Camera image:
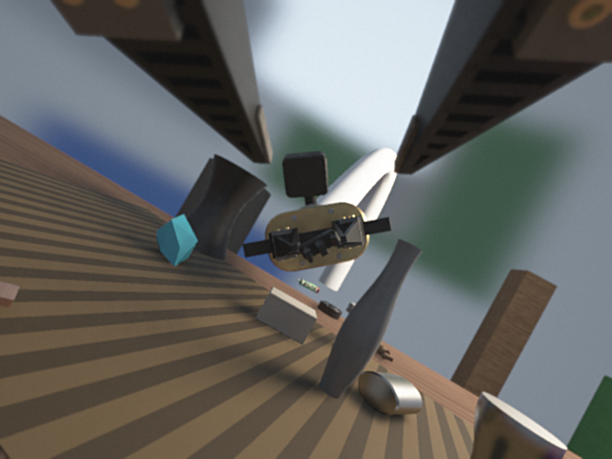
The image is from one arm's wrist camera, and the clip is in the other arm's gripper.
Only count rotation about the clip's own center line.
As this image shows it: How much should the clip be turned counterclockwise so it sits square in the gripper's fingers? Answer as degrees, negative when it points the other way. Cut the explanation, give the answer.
-17
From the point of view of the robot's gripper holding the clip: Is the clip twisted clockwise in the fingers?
yes
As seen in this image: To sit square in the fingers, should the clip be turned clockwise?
yes
